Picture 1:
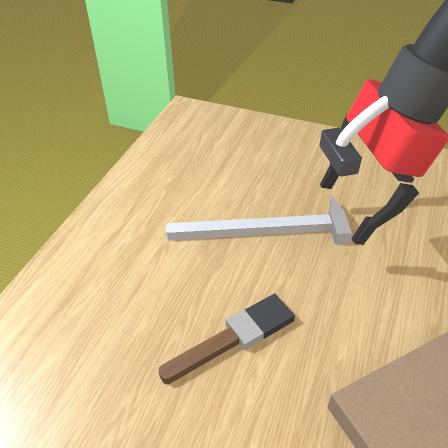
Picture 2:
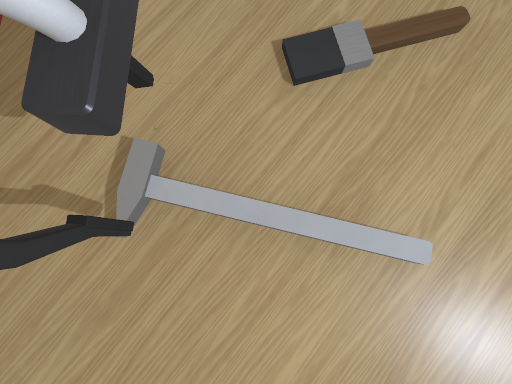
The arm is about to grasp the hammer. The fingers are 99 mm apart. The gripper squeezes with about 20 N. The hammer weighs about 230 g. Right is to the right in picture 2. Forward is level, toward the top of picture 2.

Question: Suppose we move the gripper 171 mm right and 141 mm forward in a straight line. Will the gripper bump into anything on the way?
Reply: No
